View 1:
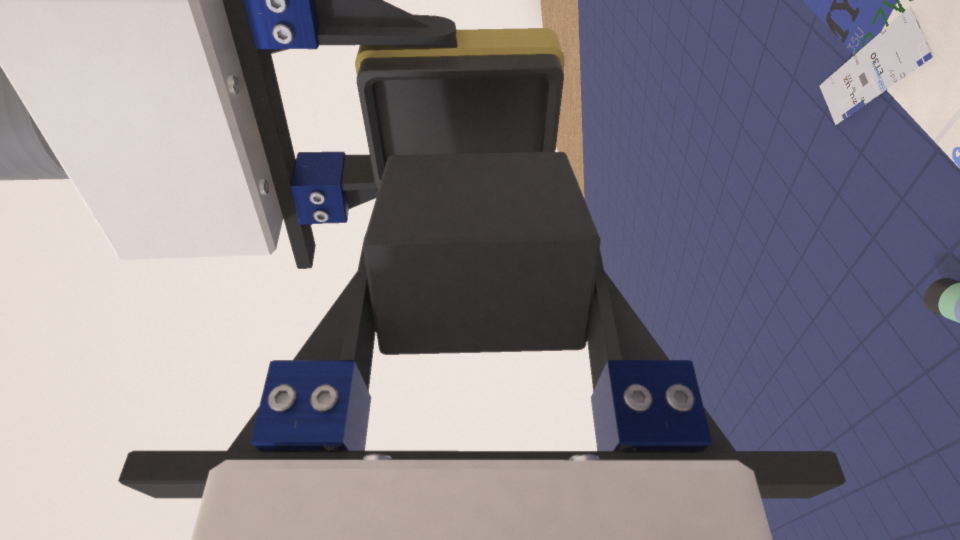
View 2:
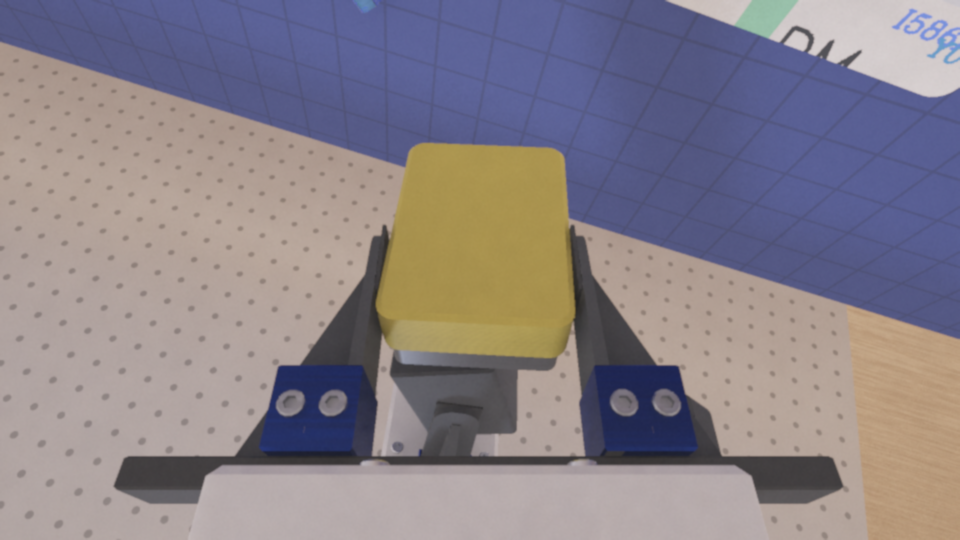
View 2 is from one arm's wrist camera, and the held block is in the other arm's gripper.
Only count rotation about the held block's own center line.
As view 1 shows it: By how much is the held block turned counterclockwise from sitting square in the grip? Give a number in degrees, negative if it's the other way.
1
